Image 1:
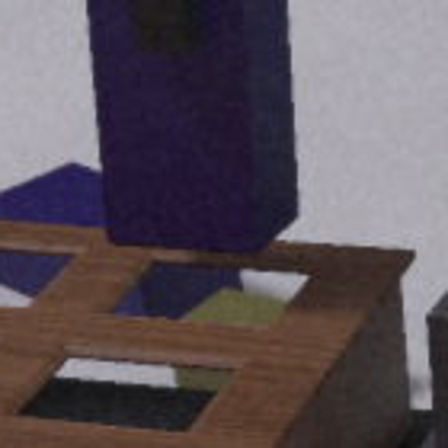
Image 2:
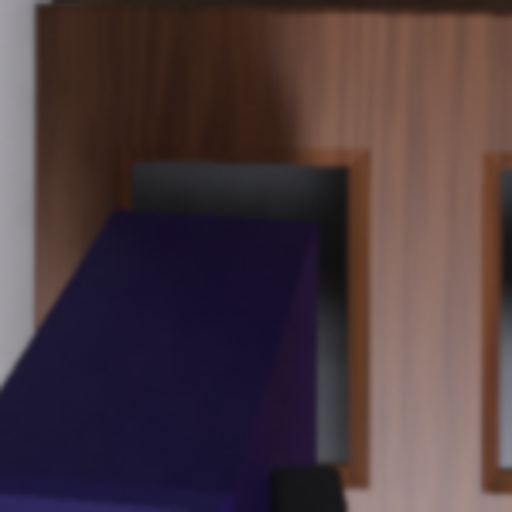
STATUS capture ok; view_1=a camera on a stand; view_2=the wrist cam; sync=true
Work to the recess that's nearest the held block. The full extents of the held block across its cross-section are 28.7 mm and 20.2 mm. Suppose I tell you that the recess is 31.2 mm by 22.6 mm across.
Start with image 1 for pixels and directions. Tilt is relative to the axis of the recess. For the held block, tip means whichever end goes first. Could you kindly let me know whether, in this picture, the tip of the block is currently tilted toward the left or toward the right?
The tip is tilted toward the left.
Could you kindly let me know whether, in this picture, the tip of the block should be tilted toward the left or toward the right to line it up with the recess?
The tip should be tilted toward the right.
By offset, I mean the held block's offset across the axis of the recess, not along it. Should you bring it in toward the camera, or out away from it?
In toward the camera
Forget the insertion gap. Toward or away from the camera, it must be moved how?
Toward the camera
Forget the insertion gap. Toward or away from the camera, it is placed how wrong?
Too far away from the camera
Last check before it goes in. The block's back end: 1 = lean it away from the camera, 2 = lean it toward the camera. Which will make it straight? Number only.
2
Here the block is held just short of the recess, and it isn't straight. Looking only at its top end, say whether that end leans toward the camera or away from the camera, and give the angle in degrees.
Away from the camera, 6°
